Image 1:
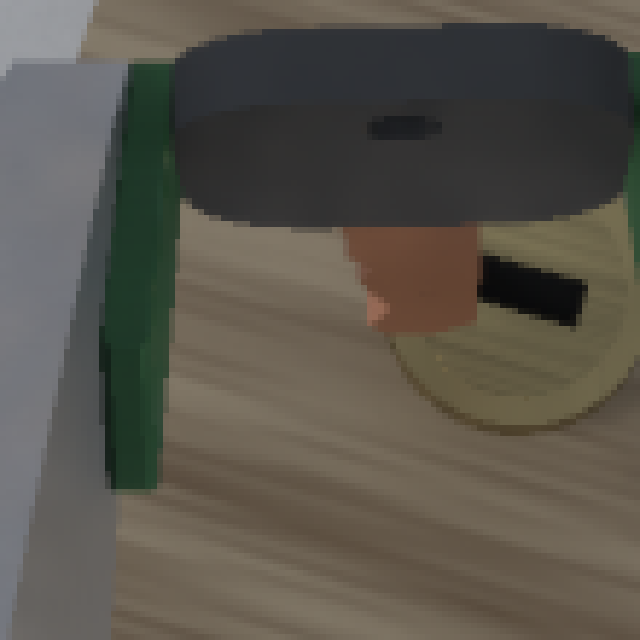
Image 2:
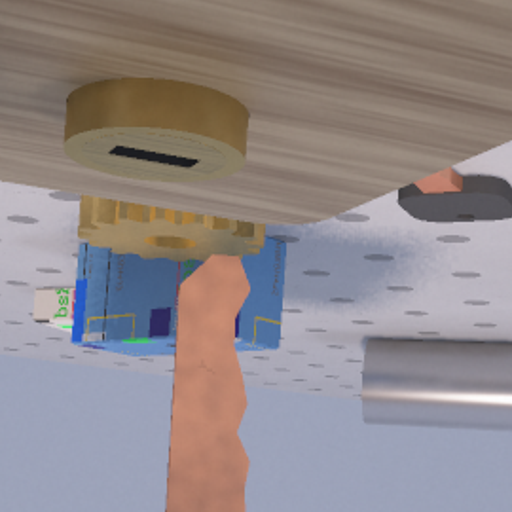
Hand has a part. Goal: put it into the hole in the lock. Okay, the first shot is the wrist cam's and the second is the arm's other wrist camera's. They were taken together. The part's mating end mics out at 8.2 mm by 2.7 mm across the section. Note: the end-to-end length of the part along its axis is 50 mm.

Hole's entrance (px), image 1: [518, 287]
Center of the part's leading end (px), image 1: [409, 313]
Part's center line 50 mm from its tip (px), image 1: [399, 63]
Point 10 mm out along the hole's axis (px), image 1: [525, 259]
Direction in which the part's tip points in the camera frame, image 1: [0.03, 0.40, 0.92]
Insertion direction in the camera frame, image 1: [0.01, 0.34, 0.94]
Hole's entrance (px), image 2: [154, 156]
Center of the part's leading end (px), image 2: [224, 257]
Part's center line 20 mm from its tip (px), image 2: [211, 468]
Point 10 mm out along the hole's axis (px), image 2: [146, 257]
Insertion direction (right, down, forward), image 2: [0.07, -0.99, 0.07]
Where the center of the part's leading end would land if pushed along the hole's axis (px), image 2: [232, 153]
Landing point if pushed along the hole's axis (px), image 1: [407, 339]
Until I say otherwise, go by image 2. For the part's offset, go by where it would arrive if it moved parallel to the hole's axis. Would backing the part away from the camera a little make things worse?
No
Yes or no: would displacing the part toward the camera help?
No
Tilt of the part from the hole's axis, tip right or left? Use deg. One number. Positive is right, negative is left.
-1
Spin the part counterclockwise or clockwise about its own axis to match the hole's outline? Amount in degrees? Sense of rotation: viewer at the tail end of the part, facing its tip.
Clockwise, 17 deg
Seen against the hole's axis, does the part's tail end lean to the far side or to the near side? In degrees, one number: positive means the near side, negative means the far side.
-4
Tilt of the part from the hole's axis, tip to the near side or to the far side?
Near side
